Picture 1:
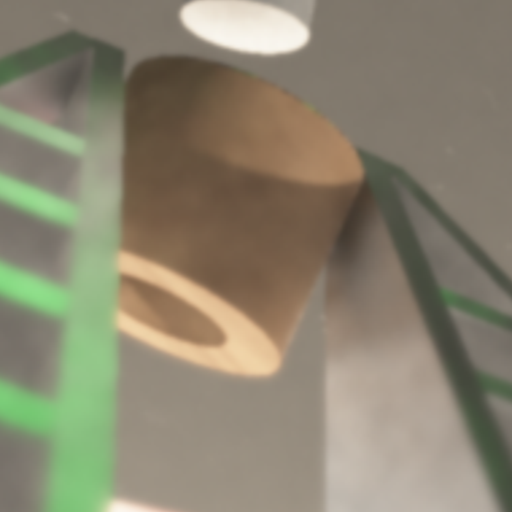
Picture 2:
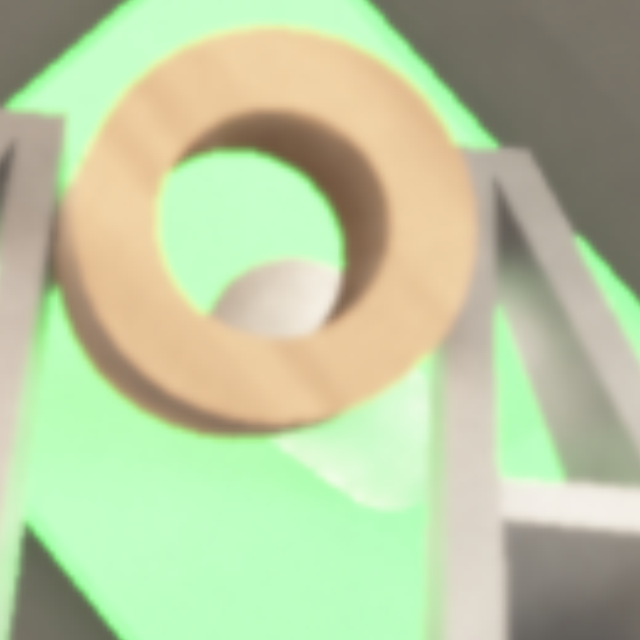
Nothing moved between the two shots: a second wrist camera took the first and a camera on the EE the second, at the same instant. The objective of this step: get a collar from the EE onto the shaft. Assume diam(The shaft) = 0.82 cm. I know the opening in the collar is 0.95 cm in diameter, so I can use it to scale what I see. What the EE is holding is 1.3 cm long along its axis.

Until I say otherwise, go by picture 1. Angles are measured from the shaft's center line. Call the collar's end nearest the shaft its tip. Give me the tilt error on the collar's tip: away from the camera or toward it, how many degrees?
Away from the camera, 3°
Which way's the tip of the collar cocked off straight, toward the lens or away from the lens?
Away
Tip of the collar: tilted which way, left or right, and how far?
14° to the right
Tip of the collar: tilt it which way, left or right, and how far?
14° to the left
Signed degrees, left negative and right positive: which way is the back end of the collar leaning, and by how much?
-14°
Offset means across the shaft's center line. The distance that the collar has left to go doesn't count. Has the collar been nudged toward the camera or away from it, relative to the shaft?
Away from it
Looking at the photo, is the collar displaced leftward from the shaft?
No
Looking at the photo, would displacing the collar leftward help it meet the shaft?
Yes
